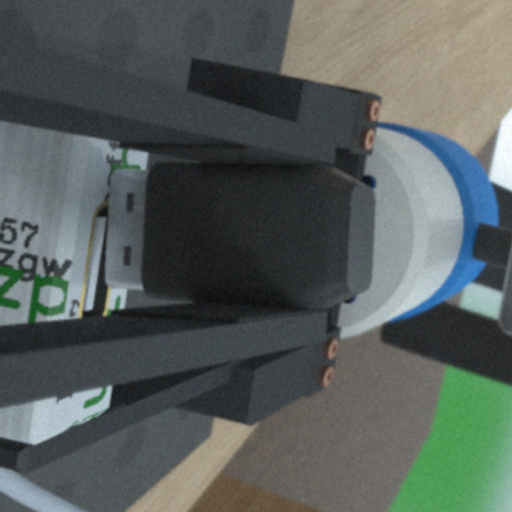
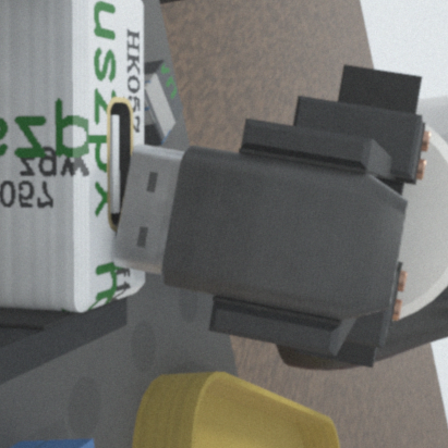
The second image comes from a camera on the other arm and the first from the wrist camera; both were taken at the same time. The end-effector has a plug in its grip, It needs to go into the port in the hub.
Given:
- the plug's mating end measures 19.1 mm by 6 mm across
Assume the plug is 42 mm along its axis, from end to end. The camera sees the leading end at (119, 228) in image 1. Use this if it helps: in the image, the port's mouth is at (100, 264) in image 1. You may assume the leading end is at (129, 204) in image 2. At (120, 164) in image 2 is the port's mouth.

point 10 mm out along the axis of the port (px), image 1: (159, 277)
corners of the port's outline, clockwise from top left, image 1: (97, 206), (120, 205), (103, 319), (79, 326)
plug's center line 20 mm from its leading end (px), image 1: (230, 233)
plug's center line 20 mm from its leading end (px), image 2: (253, 227)
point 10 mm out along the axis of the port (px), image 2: (178, 164)
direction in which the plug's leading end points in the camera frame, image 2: [-0.98, -0.16, 0.13]
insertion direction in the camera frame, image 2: [-0.96, 0.00, 0.27]
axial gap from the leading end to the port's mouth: 1.9 mm
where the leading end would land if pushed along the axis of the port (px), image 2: (118, 204)
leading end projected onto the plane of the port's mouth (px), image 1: (109, 226)
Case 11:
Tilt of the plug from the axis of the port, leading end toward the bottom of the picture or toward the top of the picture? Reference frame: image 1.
down
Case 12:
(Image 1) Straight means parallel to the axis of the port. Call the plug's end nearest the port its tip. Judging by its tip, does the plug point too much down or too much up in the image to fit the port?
down
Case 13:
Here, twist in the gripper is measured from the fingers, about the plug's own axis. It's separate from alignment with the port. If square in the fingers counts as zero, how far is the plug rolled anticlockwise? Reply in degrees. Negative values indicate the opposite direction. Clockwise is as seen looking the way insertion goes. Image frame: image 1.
0
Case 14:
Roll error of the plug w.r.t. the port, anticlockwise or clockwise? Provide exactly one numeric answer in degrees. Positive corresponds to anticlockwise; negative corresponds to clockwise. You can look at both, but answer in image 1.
-4
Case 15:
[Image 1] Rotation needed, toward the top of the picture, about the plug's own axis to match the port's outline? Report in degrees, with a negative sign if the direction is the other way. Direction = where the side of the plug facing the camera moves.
-4
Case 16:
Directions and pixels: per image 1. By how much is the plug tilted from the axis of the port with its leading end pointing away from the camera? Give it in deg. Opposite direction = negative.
10
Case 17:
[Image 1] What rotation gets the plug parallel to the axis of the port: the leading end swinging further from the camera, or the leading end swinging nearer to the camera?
nearer
